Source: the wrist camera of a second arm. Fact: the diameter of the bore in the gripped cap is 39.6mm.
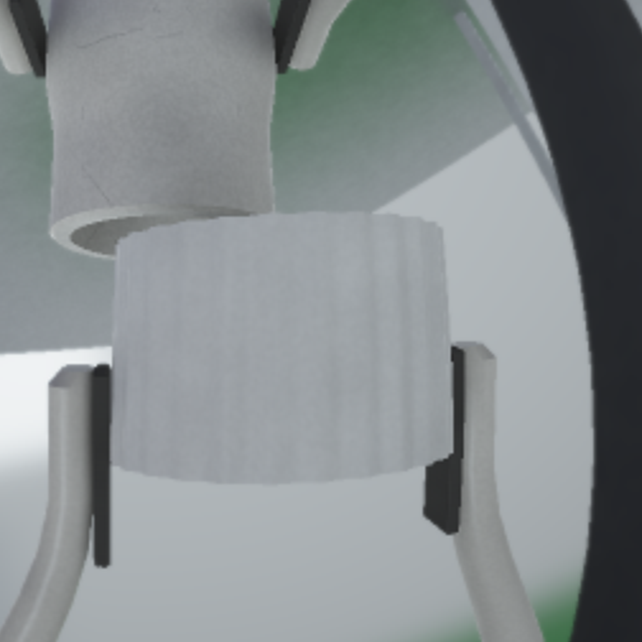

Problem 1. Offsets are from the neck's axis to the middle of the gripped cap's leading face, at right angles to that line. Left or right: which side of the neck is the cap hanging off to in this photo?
right
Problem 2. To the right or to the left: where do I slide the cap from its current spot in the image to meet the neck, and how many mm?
To the left, 17.8 mm
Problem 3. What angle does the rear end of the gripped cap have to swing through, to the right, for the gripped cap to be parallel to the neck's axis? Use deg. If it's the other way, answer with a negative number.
+1.8
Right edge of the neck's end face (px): (271, 234)
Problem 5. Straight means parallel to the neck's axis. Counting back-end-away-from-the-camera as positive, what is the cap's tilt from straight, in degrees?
3.3 degrees
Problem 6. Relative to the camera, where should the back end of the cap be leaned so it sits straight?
Toward the camera
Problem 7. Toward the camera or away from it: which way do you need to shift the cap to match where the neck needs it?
Away
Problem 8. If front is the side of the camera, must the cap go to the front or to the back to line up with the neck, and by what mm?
To the back, 21.3 mm.
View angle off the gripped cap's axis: 80.4°
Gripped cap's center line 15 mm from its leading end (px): (281, 353)
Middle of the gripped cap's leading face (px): (279, 246)
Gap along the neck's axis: 7.1 mm
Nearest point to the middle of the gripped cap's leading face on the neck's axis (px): (163, 280)
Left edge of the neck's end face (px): (56, 241)
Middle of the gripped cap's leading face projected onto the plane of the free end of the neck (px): (276, 199)
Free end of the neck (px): (162, 239)
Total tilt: 3.8°
